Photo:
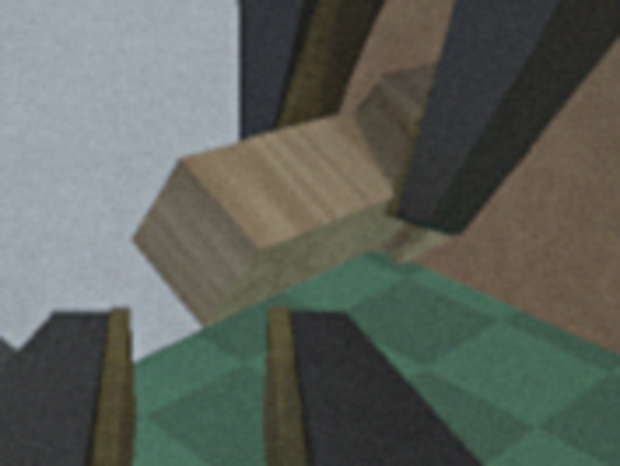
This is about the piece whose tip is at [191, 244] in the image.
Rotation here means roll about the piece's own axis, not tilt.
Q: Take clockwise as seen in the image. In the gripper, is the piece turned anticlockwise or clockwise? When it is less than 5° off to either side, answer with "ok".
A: clockwise
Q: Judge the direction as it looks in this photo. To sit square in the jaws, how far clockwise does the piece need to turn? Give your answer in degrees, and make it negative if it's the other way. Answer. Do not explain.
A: -30
